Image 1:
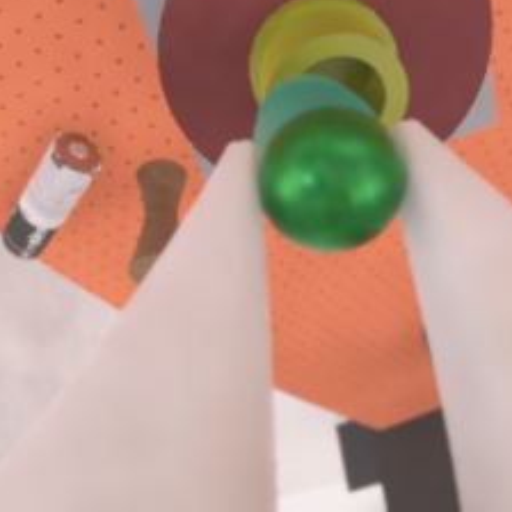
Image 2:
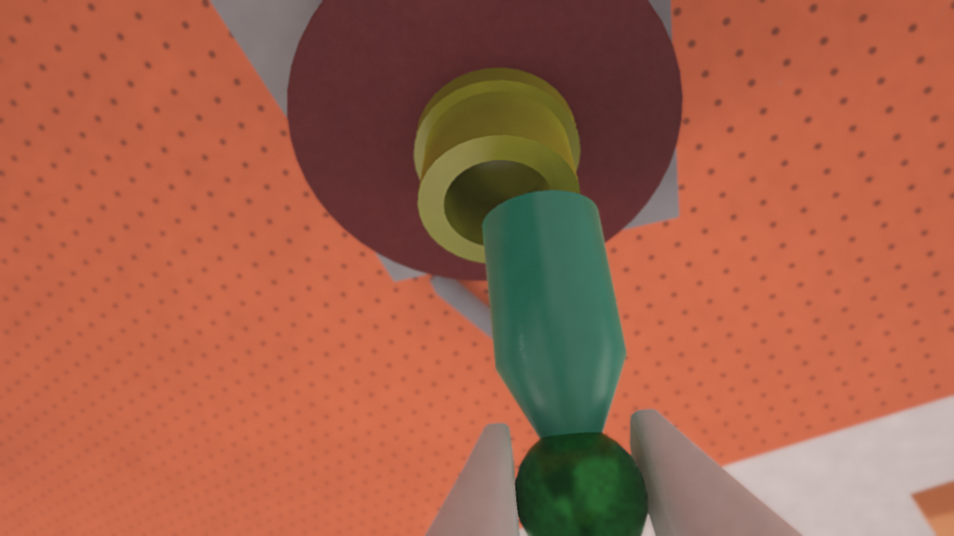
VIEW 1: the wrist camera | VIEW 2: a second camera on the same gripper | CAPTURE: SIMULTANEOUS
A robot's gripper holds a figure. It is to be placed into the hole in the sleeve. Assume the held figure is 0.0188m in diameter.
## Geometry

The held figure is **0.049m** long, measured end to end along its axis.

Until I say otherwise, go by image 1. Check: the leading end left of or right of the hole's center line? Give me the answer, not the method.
left

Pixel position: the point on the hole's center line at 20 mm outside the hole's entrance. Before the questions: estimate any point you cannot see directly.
(359, 158)

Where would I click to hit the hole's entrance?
(337, 102)

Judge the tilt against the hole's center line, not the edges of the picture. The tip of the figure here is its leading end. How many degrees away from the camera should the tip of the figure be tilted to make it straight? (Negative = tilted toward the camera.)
-21°

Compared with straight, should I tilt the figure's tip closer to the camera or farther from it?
Closer to the camera.

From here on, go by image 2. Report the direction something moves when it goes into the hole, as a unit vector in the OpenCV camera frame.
[0.00, -0.71, 0.70]

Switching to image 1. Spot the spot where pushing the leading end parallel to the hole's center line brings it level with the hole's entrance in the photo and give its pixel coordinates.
(304, 110)

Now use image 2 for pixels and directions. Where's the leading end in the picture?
(539, 220)

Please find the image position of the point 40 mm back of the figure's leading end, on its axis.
(578, 487)

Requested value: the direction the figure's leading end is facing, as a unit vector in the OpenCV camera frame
[-0.08, -0.91, 0.40]

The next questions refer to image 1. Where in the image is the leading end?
(307, 124)

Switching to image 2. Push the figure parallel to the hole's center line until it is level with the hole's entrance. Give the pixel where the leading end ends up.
(536, 199)

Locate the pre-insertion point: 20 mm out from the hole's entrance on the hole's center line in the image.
(502, 293)

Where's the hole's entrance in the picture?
(498, 207)

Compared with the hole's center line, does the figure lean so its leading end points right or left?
left

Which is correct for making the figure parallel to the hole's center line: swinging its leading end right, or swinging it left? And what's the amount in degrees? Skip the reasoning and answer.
right, 2°
